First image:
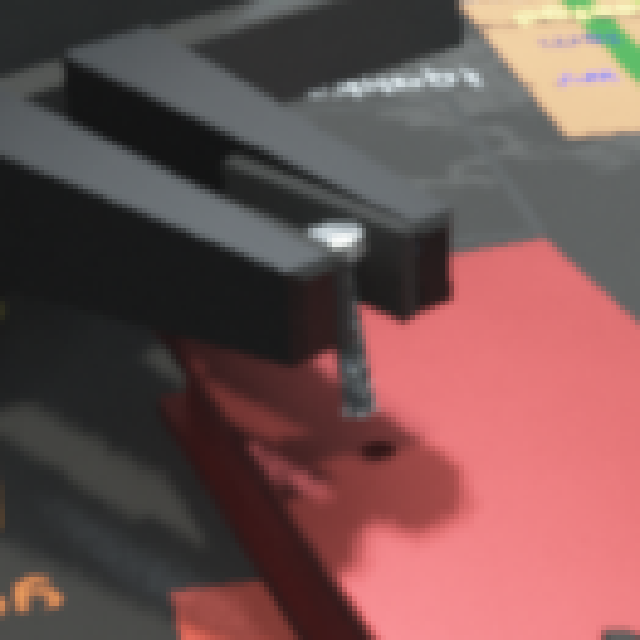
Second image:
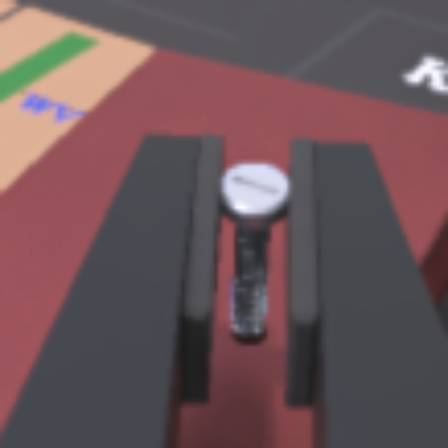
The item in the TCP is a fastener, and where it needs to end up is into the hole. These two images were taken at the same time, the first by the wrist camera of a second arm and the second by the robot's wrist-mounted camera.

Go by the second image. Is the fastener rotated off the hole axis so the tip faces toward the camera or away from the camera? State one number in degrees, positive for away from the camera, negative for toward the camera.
11
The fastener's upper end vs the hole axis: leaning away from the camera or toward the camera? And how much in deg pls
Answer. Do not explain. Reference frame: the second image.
11° toward
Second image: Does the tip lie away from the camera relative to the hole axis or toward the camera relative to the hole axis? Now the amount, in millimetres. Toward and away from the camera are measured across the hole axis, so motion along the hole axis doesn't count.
2.2 mm toward
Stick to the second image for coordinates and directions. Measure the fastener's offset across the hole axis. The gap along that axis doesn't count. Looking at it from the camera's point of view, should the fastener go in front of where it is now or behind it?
behind
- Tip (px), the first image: (361,412)
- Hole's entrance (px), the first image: (378,450)
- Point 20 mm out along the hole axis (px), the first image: (370,240)
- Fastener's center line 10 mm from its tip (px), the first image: (342,304)
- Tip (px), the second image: (248,322)
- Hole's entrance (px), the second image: (249,334)
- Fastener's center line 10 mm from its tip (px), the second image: (252,242)
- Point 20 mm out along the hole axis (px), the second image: (257,141)
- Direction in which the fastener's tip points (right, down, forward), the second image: [-0.07, 0.75, 0.65]
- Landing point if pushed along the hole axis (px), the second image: (247,349)
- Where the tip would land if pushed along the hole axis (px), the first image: (362,441)
